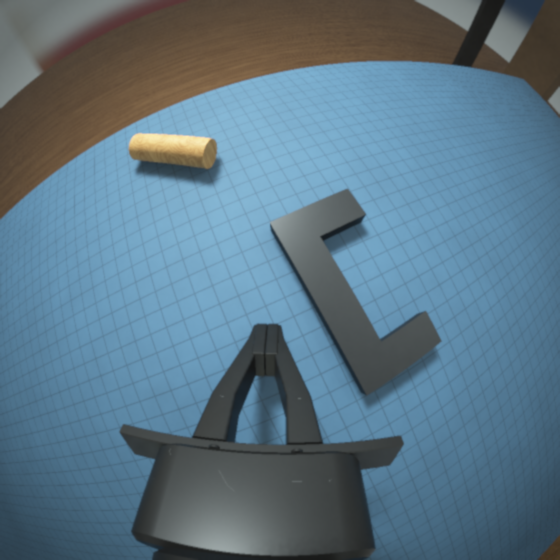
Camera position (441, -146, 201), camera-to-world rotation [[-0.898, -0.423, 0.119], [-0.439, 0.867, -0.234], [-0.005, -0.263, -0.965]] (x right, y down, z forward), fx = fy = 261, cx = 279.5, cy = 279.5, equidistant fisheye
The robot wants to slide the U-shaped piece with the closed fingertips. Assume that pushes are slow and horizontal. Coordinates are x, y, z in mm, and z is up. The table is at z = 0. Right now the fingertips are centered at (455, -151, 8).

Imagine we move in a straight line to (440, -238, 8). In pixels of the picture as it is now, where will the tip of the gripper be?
(332, 244)

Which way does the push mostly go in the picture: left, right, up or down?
up

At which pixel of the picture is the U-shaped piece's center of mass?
(348, 289)

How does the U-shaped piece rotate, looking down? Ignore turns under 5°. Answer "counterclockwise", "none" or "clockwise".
clockwise

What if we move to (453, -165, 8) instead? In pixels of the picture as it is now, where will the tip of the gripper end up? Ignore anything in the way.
(278, 319)

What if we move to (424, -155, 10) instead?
(308, 347)

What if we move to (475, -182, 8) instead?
(262, 286)

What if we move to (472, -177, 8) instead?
(263, 294)
